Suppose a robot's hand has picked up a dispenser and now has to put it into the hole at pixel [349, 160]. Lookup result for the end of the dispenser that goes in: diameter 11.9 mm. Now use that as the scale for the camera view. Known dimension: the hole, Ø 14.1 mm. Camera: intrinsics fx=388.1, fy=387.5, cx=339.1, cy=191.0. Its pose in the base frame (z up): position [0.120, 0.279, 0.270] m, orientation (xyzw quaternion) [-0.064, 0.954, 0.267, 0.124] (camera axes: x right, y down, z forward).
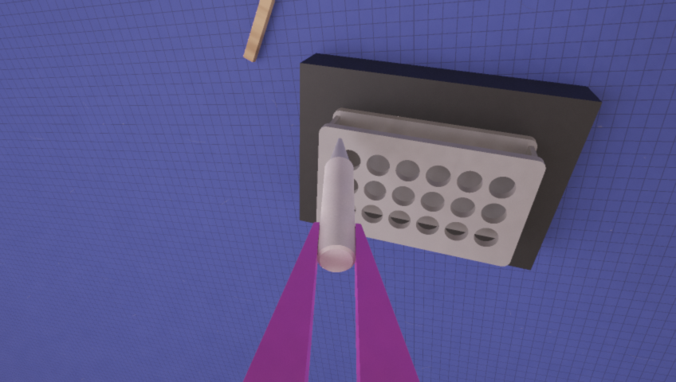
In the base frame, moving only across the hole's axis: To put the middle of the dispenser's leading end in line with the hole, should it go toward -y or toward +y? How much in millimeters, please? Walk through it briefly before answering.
Move to the right ≈ 2.7 mm, along [-1.00, -0.06, 0.00]
Move toward the bottom of the picture ≈ 17.6 mm, along [-0.06, 1.00, 0.00]
y: 2.7 × -0.06 + 17.6 × 1.0 = 17.4 mm
=> +y, 17.4 mm
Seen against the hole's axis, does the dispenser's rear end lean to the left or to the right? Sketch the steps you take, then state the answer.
Tip at (340,139)
50 mm back along its center line: (338,193)
If it were straight, that would be at (310,182)
The difference has a component of 27.2 px to the right
At about 2.15 px/mm, that's 27.2 / 2.15 = 12.7 mm
Its rear end leans asin(12.7 / 50) = 15° that way, so its tip points to the left
=> Right
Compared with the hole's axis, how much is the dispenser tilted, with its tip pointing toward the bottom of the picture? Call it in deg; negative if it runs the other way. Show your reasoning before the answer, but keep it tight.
Tip at (340,139)
50 mm back along its center line: (338,193)
If it were straight, that would be at (310,182)
The difference has a component of 9.2 px toward the bottom of the picture
At about 1.92 px/mm, that's 9.2 / 1.92 = 4.8 mm
Its rear end leans asin(4.8 / 50) = 6° that way, so its tip points toward the top of the picture
=> -6
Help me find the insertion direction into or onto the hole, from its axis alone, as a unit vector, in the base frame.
[0.00, 0.00, -1.00]
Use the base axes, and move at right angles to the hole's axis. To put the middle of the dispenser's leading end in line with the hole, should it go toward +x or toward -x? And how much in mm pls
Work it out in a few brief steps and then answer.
Move to the right ≈ 2.7 mm, along [-1.00, -0.06, 0.00]
Move toward the bottom of the picture ≈ 17.6 mm, along [-0.06, 1.00, 0.00]
x: 2.7 × -1.0 + 17.6 × -0.06 = -3.8 mm
=> -x, 3.8 mm
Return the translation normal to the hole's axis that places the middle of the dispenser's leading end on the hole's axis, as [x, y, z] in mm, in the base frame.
[-3.7, 17.4, 0.0]
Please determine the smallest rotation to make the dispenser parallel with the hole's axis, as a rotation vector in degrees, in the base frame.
[5, 15, 0]
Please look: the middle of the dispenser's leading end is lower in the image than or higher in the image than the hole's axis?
Higher
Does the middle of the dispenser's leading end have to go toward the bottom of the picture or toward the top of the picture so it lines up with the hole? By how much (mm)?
Down, 17.6 mm
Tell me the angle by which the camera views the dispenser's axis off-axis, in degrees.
29°
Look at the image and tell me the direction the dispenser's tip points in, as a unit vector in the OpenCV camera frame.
[0.02, -0.59, 0.81]
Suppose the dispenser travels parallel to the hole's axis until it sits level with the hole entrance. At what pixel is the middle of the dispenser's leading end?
(345,132)
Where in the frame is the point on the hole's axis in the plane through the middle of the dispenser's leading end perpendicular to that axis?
(344,168)
